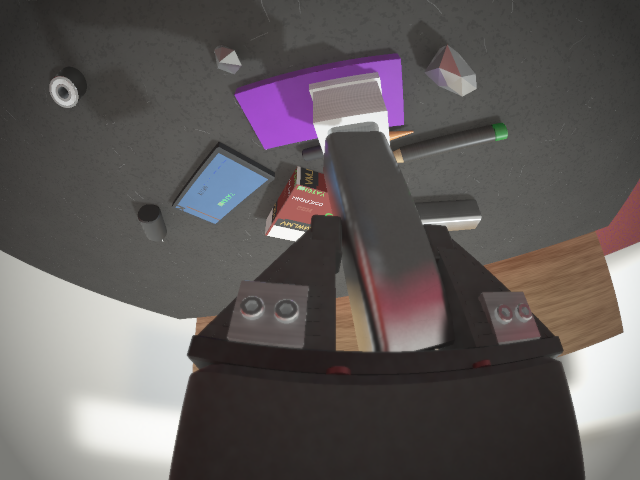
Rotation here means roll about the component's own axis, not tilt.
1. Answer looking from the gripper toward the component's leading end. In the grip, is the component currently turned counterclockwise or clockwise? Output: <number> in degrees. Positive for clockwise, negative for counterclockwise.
-0.2
